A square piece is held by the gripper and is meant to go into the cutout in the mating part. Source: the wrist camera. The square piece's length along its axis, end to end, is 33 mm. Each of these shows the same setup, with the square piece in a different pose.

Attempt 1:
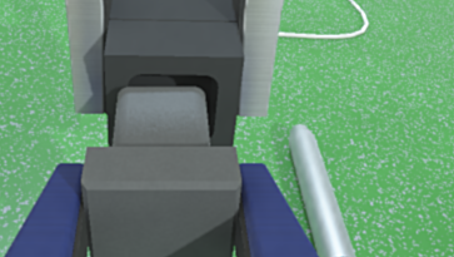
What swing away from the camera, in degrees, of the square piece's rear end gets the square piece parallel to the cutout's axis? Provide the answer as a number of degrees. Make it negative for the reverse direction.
0
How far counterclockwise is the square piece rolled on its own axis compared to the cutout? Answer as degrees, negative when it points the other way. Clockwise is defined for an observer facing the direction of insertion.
1
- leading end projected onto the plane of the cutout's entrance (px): (161, 109)

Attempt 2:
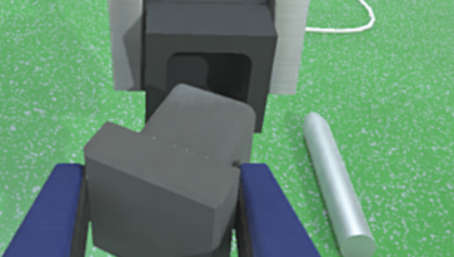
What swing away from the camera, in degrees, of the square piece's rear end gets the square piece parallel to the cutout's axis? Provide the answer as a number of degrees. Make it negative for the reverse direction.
5
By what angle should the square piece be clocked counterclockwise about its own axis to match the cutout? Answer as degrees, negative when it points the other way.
-2
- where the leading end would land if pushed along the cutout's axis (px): (207, 87)
